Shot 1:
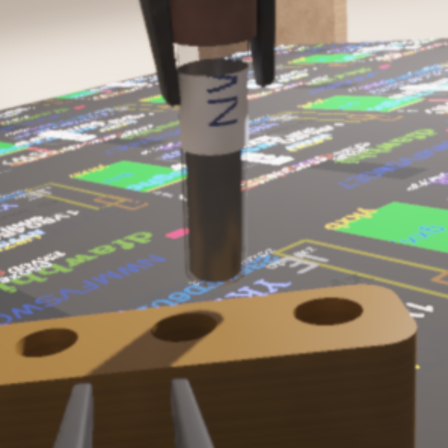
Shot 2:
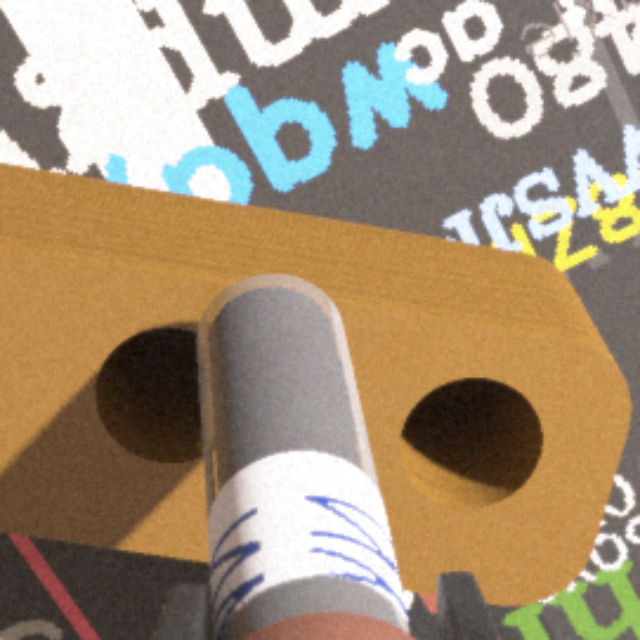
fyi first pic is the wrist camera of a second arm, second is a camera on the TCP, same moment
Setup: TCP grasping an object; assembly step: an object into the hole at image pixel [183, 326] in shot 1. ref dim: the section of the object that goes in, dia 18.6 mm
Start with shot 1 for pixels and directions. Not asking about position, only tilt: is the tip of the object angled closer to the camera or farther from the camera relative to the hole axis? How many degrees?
farther, 8 deg

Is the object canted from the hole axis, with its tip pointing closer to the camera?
no

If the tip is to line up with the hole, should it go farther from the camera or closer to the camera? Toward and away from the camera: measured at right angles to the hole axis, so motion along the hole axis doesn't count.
closer

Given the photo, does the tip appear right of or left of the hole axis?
right

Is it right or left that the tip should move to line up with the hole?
left
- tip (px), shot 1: (215, 273)
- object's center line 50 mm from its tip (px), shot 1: (213, 111)
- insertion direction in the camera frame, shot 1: [0.15, 0.90, 0.41]
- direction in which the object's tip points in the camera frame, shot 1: [0.08, 0.84, 0.54]
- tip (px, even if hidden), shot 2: (270, 336)
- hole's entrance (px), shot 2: (169, 396)
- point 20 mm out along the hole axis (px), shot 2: (161, 459)
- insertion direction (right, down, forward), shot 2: [-0.04, -0.42, 0.91]
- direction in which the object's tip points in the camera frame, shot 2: [-0.09, -0.55, 0.83]
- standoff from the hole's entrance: 10 mm
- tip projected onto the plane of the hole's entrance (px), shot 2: (269, 309)
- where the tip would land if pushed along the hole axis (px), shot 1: (218, 303)

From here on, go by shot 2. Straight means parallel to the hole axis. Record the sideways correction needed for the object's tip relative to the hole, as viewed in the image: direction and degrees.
Right, 4°

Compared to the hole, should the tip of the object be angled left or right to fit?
Right.
